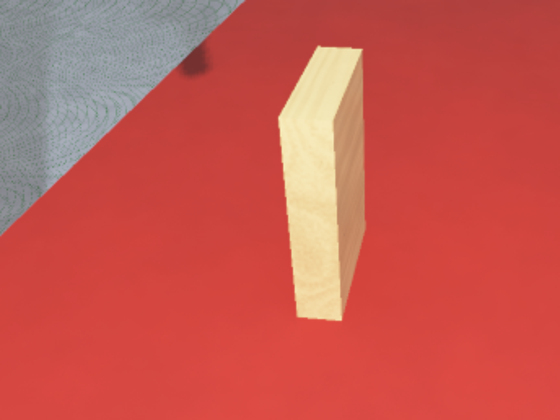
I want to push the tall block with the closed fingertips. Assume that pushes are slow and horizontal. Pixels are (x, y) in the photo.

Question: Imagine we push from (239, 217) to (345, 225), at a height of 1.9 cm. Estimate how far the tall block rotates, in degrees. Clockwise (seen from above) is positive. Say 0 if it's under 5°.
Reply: 30
